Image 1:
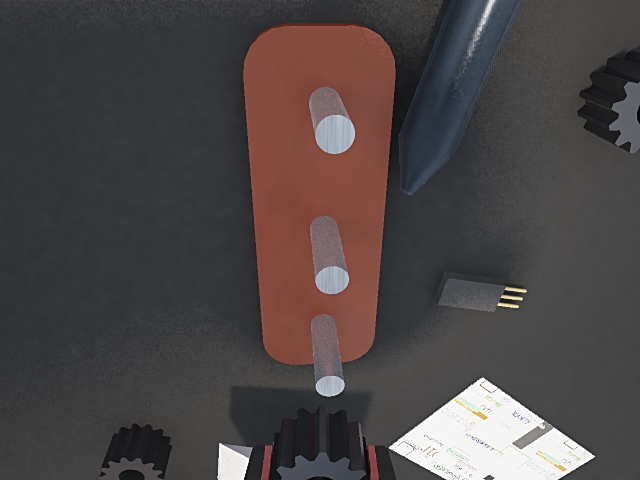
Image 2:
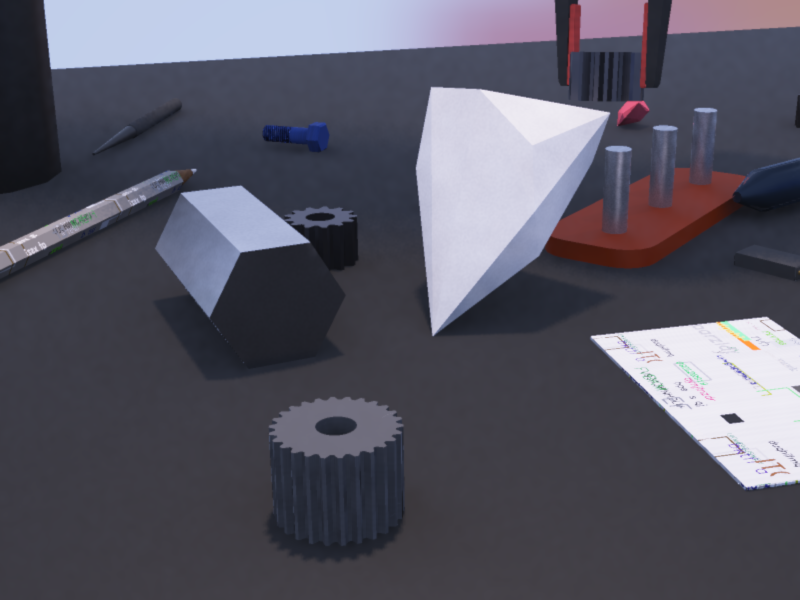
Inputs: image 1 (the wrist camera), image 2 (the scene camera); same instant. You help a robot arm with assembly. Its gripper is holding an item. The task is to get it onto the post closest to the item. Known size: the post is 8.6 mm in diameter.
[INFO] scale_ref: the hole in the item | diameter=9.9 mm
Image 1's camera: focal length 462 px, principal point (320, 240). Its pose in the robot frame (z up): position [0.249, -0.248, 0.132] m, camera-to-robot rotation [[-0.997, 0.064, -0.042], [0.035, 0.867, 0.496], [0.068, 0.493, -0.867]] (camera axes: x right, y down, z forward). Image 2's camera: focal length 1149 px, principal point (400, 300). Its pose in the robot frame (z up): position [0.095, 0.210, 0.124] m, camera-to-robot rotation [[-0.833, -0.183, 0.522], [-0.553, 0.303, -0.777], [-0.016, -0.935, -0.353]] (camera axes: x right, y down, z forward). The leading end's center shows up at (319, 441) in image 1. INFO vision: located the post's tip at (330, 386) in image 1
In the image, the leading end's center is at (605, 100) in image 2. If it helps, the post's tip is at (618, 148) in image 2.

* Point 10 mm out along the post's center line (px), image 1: (333, 413)
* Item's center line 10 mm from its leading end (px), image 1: (319, 472)
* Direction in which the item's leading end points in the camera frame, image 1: [0.00, -0.37, 0.93]
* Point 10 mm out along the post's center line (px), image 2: (620, 119)
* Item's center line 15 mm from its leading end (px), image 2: (607, 53)
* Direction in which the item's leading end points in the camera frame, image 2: [-0.01, 0.98, 0.20]
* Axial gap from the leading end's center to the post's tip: 16 mm
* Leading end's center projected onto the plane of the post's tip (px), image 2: (603, 149)
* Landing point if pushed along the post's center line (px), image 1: (316, 393)
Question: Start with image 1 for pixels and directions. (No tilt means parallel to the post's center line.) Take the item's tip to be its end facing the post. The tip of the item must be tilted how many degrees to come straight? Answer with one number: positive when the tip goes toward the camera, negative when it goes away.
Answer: +8°
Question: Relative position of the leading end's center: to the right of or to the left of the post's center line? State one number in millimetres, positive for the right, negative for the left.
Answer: -4
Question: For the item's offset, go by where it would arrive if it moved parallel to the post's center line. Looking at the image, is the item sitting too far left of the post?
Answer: Yes
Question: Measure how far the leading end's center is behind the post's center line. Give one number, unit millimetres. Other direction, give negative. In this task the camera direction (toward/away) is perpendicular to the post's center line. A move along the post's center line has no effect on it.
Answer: +3
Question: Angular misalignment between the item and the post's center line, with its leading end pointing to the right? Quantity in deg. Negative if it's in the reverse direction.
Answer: +3
